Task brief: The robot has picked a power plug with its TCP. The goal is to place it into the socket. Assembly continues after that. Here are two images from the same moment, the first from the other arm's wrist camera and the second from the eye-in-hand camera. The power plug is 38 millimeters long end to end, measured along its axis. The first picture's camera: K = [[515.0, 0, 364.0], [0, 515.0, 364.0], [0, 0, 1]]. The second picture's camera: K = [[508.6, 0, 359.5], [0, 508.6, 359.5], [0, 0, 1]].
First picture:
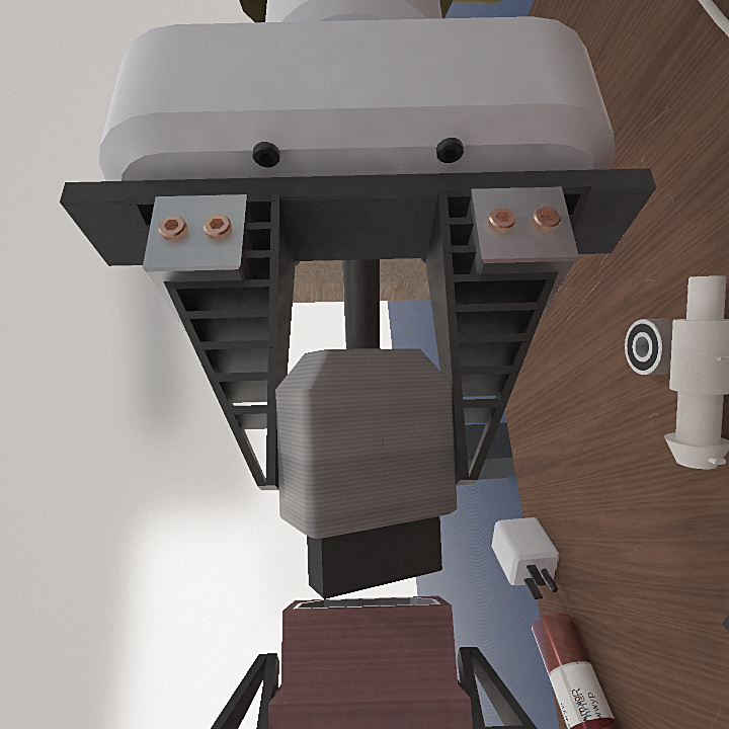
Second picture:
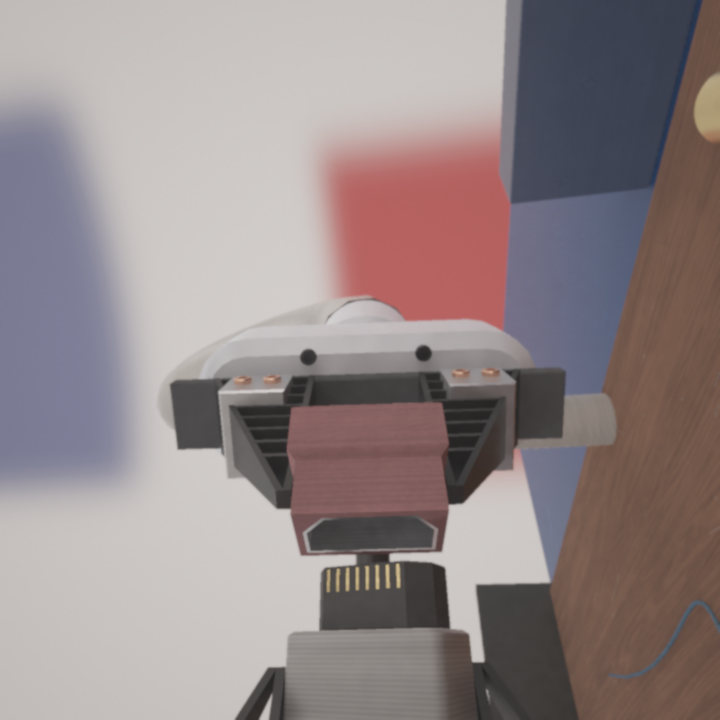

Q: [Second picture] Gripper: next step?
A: Tilt the power plug's rear end 17 deg towards the camera, pivoting on its tip. Turn it 27 deg clockwise, as seen from its rear end. Move the power plug 0.8 mm left and 3.1 mm towards the camera. Then guide it straight in.
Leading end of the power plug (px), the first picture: [371, 574]
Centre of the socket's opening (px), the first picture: [367, 602]
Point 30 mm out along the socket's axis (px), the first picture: [362, 430]
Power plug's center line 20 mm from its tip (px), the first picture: [366, 455]
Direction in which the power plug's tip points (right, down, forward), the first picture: [0.04, 1.00, -0.04]
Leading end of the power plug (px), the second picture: [376, 567]
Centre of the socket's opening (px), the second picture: [370, 534]
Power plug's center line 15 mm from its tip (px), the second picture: [378, 667]
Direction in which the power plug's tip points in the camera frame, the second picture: [-0.01, -0.87, 0.49]
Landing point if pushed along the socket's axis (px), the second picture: [375, 542]
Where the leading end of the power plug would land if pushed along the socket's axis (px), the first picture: [372, 604]
